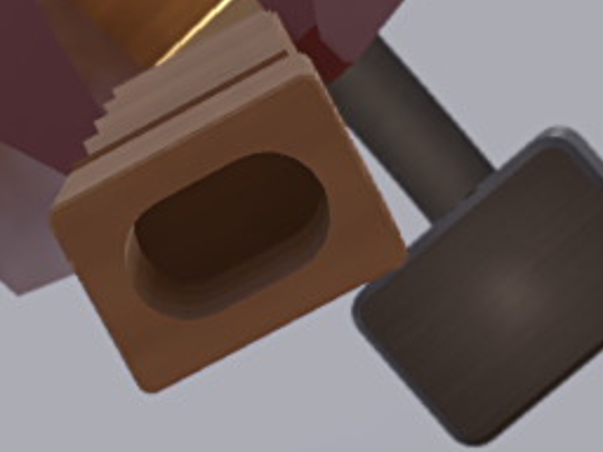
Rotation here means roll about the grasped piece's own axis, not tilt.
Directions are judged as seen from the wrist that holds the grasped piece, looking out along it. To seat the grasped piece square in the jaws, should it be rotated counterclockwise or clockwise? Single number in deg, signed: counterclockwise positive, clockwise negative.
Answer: -14.6

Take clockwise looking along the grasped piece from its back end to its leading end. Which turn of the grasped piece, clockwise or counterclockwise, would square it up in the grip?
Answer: clockwise

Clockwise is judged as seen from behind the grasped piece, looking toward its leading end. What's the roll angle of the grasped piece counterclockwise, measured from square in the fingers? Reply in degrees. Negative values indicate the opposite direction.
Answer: +14.6
